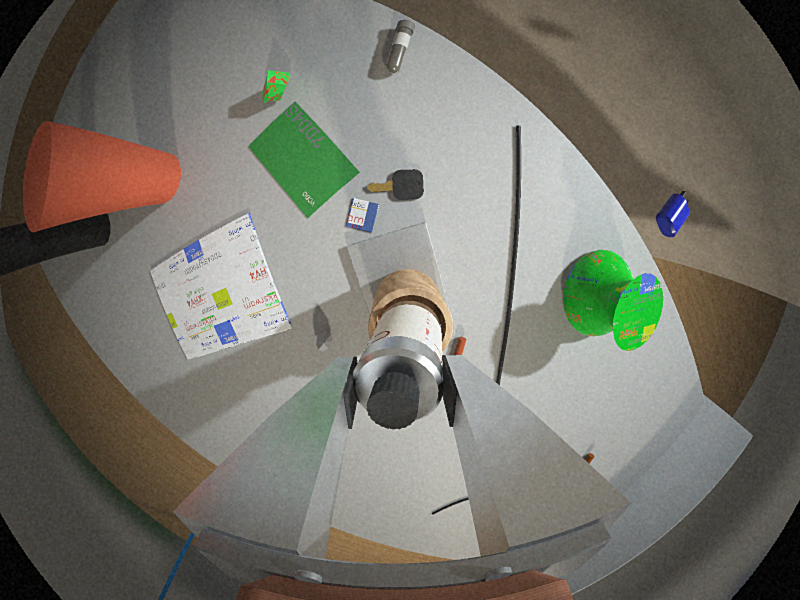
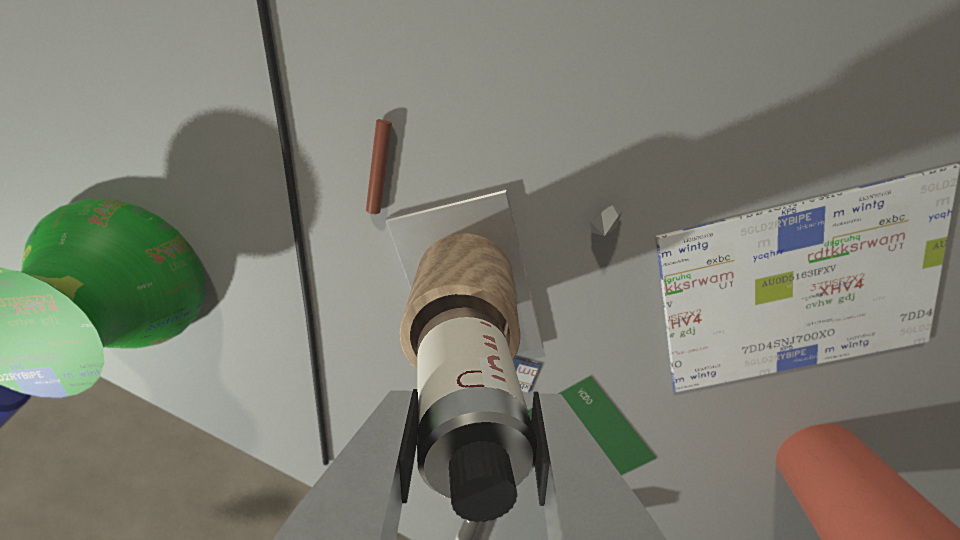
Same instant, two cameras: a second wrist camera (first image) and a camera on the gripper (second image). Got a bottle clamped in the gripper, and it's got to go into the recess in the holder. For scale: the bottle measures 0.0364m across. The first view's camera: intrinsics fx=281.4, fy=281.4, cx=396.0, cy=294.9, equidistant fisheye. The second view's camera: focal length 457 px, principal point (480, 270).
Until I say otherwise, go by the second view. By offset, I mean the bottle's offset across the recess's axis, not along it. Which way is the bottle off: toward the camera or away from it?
Away from the camera, 0.8 mm.
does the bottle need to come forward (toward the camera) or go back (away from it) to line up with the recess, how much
forward, 0.8 mm
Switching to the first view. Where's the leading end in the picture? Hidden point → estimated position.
(409, 329)
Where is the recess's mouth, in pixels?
(410, 329)
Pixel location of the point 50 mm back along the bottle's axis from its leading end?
(399, 374)
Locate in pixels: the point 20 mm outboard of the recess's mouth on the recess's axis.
(412, 344)
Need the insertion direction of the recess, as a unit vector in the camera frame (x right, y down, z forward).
[0.00, -0.28, 0.96]
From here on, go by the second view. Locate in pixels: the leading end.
(461, 343)
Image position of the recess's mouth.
(460, 338)
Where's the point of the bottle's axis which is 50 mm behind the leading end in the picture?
(474, 432)
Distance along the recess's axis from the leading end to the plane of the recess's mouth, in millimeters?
2.2 mm
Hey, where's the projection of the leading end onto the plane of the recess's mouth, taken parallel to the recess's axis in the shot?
(461, 340)
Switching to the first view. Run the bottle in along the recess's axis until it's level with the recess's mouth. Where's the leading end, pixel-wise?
(409, 328)
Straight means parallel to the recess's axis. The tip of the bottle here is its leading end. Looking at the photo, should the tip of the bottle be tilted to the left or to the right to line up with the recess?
To the left.
